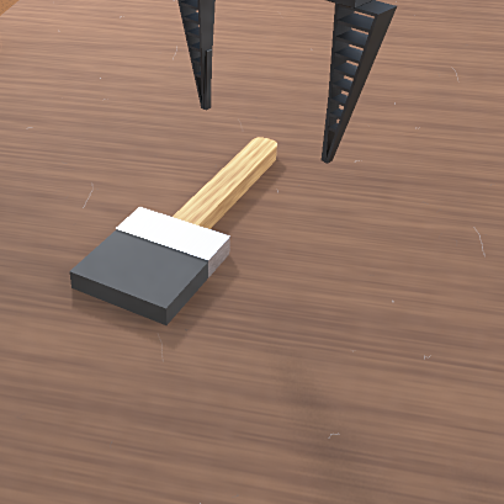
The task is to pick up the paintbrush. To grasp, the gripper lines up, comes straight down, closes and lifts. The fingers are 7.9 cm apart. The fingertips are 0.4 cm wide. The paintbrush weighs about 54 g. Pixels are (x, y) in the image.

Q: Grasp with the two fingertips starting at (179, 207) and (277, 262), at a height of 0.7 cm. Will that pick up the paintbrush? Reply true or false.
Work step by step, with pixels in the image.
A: Way in: clear.
The fingers overlap it by 0.5 cm from their tips.
Width at the pads: 1.7 cm
Once gripped, the pads press on it head-on.
Weight: about 54 g
Center of mass: (182, 231), 1.7 cm horizontally from the middle of where it's gripped
The pads can hold that.
Answer: true
